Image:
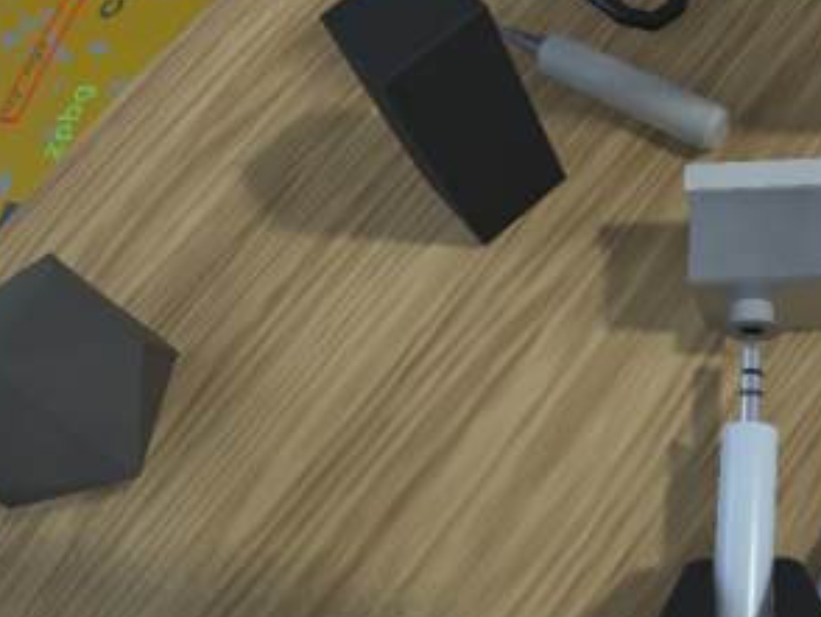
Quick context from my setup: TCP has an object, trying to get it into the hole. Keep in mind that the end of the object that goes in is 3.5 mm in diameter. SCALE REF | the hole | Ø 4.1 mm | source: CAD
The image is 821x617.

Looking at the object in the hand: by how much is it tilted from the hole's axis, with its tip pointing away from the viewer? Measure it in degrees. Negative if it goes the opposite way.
0

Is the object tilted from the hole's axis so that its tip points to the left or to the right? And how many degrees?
right, 1 degree
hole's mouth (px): (751, 330)
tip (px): (753, 348)
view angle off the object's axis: 68 degrees
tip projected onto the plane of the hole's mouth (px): (753, 334)
